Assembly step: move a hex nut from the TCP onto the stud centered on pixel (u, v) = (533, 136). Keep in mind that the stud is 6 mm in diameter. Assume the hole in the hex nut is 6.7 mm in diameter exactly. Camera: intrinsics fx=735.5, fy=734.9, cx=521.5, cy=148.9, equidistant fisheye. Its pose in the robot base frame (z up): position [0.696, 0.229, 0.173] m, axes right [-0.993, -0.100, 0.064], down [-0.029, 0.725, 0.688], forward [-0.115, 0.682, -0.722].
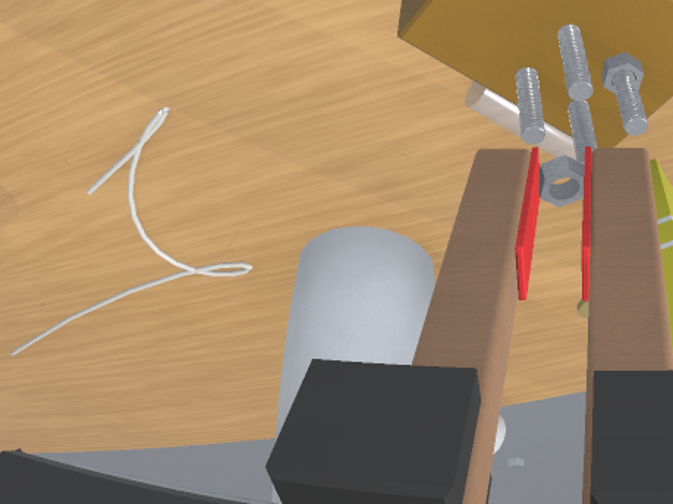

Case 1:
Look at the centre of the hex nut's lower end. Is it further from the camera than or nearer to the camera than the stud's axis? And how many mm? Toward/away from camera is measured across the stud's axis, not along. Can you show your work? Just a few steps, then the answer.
Leading end at [559, 172], stud at [533, 136]
Gap along the axis ≈ 17.4 mm
Pushed straight on, it lands at [552, 120]
Its miss has a component of 13.7 px nearer to the camera
Scale that way ≈ 3.13 px/mm
Offset = 13.7 / 3.13 = 4.4 mm
Answer: Nearer, 4.4 mm

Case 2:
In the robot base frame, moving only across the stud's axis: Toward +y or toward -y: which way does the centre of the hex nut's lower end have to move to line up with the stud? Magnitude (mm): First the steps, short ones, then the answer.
Move to the right ≈ -4.8 mm, along [-0.98, -0.21, 0.00]
Move further from the camera ≈ 4.4 mm, along [-0.21, 0.98, 0.00]
y: -4.8 × -0.21 + 4.4 × 0.98 = 5.3 mm
Answer: +y, 5.3 mm

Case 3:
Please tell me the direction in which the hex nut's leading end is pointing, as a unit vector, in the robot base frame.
[0.10, 0.05, -0.99]

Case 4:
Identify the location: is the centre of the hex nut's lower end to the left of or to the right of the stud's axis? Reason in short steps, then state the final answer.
Leading end at [559, 172], stud at [533, 136]
Gap along the axis ≈ 17.4 mm
Pushed straight on, it lands at [552, 120]
Its miss has a component of 20.5 px to the right
Scale that way ≈ 4.23 px/mm
Offset = 20.5 / 4.23 = 4.8 mm
Answer: Right

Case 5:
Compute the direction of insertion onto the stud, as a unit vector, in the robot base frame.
[0.00, 0.00, -1.00]

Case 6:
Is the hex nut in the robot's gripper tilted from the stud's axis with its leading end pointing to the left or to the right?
Left

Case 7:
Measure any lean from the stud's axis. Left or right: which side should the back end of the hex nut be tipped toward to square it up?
Left

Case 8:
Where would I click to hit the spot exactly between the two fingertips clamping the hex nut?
[562, 169]

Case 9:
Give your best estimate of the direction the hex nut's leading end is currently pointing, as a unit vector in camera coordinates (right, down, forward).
[-0.17, -0.65, 0.74]

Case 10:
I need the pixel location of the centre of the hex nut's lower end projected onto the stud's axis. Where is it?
[539, 189]

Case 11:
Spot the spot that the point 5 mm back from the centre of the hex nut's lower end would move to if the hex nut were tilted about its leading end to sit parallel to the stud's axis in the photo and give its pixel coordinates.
[561, 189]
